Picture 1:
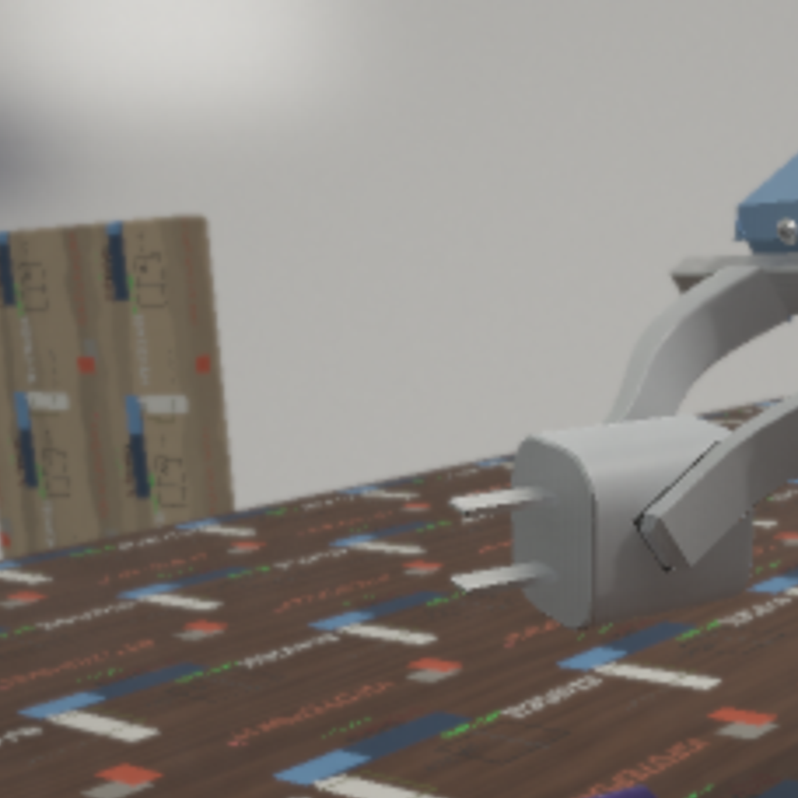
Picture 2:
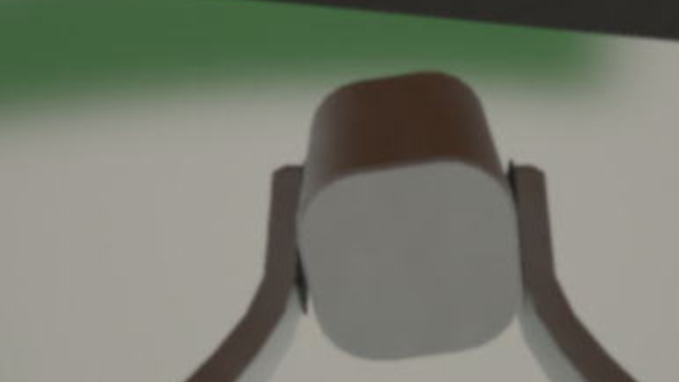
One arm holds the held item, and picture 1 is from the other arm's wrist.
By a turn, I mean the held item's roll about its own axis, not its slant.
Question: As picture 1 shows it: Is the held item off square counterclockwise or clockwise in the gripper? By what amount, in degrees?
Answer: clockwise, 8 degrees

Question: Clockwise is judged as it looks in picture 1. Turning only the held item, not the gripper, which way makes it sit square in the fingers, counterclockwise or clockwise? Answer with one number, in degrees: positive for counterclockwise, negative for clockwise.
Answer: 8

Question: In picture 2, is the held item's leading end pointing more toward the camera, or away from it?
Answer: away

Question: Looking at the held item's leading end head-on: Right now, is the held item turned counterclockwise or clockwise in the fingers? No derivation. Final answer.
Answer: clockwise
